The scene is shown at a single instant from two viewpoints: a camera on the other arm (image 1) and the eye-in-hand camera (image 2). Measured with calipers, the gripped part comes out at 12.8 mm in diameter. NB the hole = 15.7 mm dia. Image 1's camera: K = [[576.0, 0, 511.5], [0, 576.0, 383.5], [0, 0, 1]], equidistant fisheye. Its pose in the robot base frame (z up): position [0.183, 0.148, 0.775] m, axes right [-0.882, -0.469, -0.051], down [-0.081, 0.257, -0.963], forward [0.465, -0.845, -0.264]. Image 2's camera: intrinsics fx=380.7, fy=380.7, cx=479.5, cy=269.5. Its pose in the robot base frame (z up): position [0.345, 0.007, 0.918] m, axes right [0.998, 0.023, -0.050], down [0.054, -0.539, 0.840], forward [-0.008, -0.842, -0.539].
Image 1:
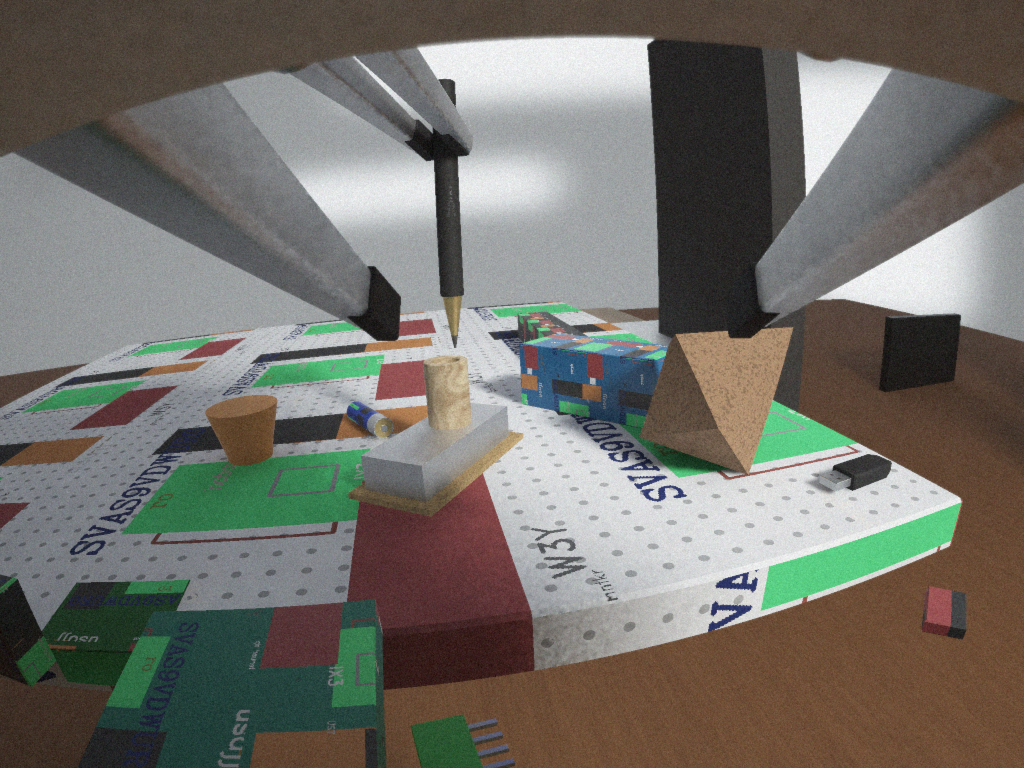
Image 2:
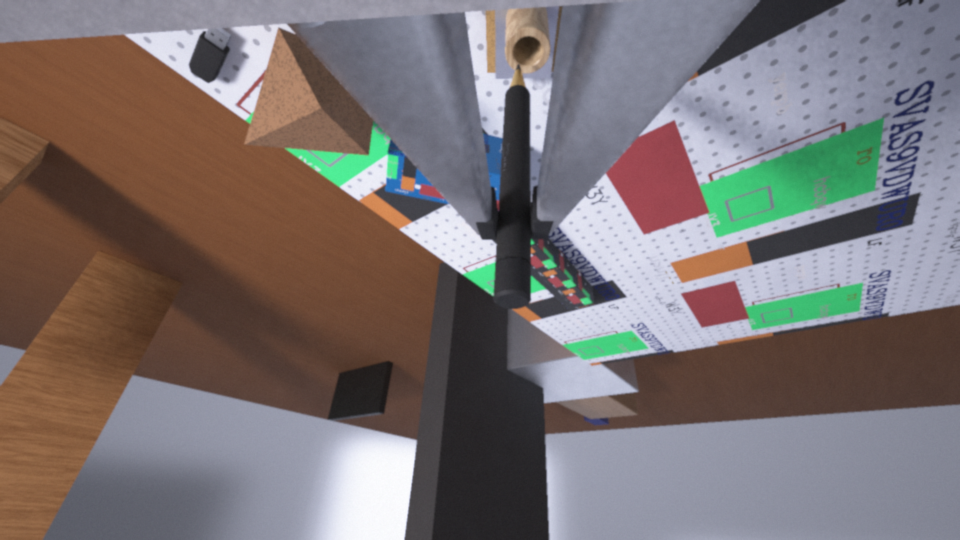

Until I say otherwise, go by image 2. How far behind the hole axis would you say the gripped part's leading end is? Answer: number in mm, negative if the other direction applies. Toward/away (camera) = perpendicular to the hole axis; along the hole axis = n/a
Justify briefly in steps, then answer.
Image 2: leading end at (518, 65), hole at (527, 52)
Image 1: leading end at (455, 347), hole at (445, 360)
Let g be the gap along the axis, d the offset away from image 2's camera, and s the offset to the right in image 2
s ≈ -5.1 mm
In image 2 it looks 5.8 mm out along the axis: 0.46 g + 0.89 d + 0.02 s = 5.8
In image 1 it looks 6.2 mm out along the axis: 0.98 g + 0.19 d + 0.1 s = 6.2
Solving: g = 6.2 mm, d = 3.4 mm
Final answer: 3.4
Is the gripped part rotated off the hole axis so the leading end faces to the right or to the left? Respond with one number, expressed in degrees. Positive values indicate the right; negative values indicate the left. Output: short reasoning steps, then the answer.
Leading end at (518, 65)
50 mm back along its center line: (516, 123)
If it were straight, that would be at (518, 123)
The difference has a component of 2.0 px to the left
At about 2.14 px/mm, that's 2.0 / 2.14 = 0.9 mm
Its tail end leans asin(0.9 / 50) = 1° that way, so its leading end points to the right
Final answer: 1
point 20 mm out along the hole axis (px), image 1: (442, 324)
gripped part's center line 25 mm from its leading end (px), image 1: (452, 302)
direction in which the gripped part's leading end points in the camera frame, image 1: [0.04, 0.96, 0.28]
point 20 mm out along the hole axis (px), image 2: (528, 72)
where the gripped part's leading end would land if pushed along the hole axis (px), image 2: (518, 59)
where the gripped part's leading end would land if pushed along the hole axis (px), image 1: (456, 358)
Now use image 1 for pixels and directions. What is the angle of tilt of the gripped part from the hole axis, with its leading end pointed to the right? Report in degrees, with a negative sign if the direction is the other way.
-1
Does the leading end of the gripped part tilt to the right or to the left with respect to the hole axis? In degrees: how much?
1° left
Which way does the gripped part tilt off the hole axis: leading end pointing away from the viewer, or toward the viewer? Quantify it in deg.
1° away
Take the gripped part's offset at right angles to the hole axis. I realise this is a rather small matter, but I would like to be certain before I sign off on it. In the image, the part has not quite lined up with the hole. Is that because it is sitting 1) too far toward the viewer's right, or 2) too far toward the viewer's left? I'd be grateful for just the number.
1
